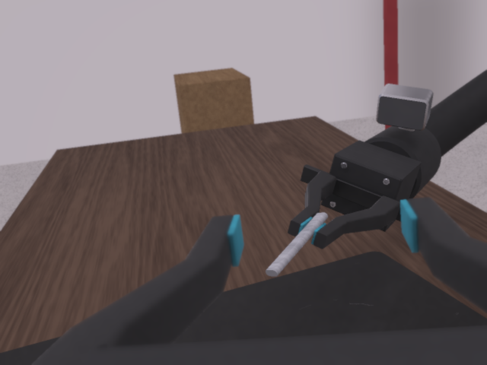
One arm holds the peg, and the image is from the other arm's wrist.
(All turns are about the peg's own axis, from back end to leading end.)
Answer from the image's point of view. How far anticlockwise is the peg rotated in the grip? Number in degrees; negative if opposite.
30

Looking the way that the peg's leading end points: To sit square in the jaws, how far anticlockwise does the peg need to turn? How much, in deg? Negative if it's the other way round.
30

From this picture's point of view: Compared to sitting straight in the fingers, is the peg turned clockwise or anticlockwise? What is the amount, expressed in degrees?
Anticlockwise, 30 degrees
